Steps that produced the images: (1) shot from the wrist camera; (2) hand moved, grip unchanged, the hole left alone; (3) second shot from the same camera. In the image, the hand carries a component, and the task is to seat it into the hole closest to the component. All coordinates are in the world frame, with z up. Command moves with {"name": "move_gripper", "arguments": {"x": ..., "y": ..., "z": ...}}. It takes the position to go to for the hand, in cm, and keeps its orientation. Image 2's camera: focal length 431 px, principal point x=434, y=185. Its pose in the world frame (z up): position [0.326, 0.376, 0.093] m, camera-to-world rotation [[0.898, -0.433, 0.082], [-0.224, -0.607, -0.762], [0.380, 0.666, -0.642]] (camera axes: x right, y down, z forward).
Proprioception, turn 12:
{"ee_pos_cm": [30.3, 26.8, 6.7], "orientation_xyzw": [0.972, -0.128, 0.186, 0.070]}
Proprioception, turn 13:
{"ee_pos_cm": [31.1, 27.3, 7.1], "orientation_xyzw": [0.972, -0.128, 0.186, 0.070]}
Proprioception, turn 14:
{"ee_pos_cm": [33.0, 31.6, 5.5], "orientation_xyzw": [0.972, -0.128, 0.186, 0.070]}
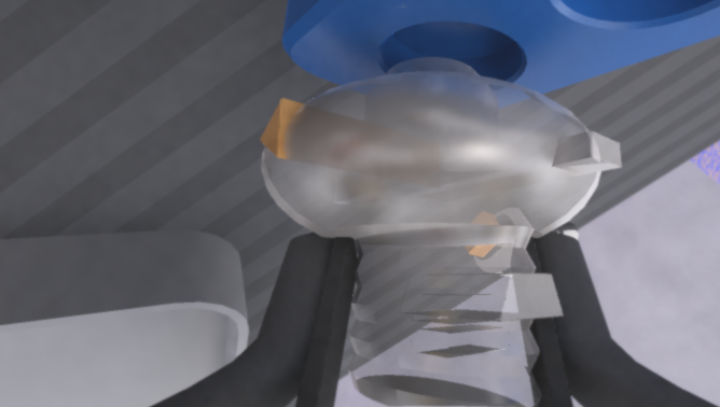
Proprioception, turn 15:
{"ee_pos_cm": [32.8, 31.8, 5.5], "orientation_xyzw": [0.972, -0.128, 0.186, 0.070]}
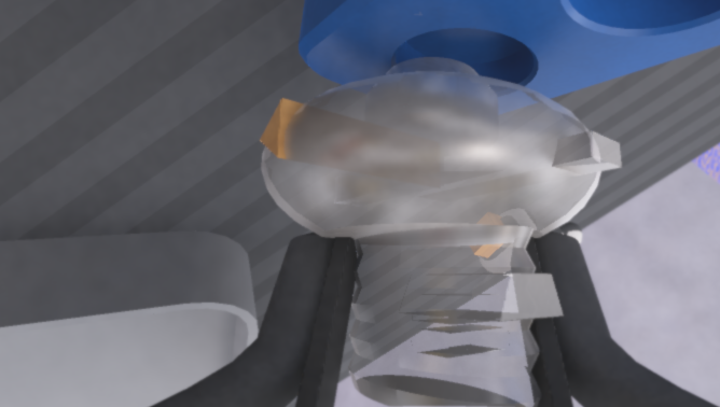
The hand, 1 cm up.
{"name": "move_gripper", "arguments": {"x": 32.8, "y": 31.8, "z": 6.5}}

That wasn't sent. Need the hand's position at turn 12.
[30.3, 26.8, 6.7]

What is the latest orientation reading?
[0.972, -0.128, 0.186, 0.070]
